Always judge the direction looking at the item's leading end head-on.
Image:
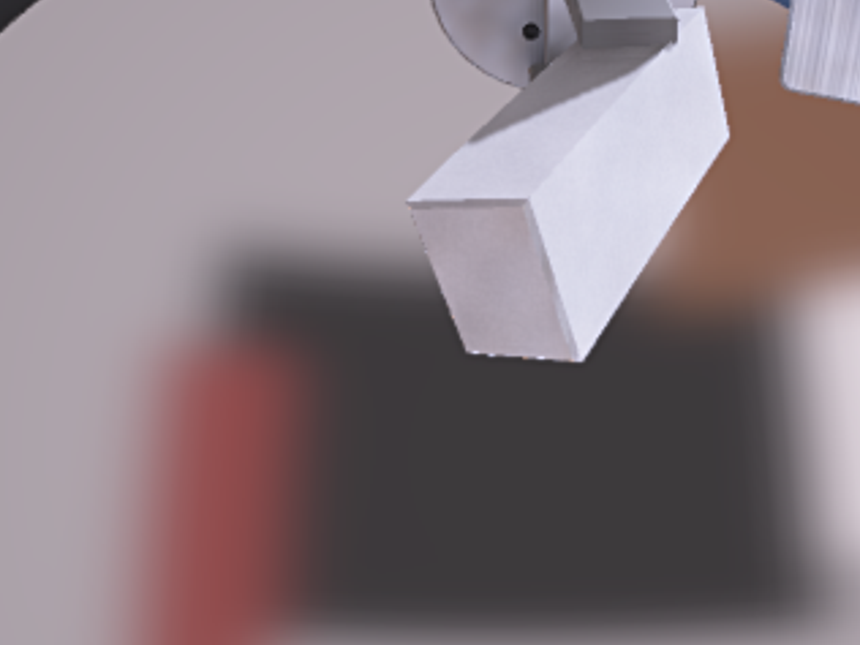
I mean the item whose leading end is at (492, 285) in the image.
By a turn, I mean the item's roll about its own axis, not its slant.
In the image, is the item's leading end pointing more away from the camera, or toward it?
Toward
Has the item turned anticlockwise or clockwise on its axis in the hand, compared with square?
Anticlockwise
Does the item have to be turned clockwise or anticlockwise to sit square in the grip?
Clockwise
